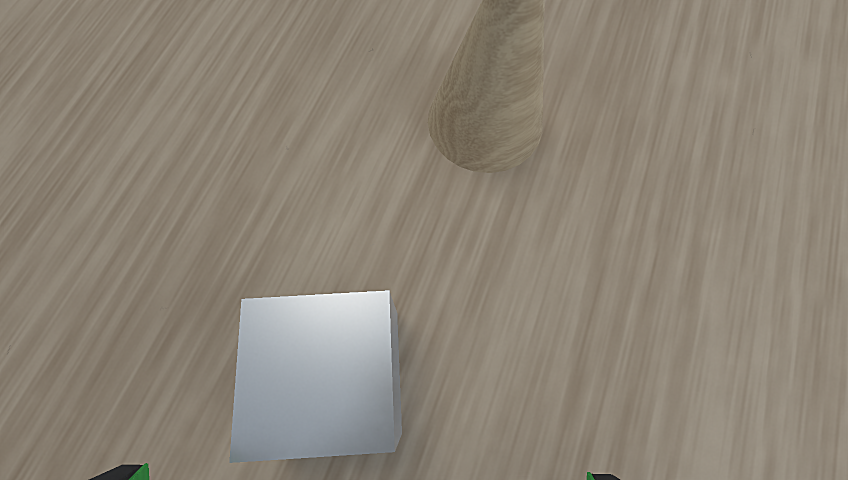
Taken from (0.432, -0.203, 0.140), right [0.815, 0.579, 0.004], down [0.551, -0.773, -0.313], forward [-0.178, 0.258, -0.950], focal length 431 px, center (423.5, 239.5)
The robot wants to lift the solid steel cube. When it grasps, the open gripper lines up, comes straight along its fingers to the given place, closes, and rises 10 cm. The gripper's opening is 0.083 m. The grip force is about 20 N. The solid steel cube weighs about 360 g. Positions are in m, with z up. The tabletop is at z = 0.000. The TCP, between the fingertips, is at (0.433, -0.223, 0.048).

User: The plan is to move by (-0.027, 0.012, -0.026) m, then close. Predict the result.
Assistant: It's held firmly, and lifts cleanly.

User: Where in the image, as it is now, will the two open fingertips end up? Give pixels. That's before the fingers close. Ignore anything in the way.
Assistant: (168, 345) and (481, 351)
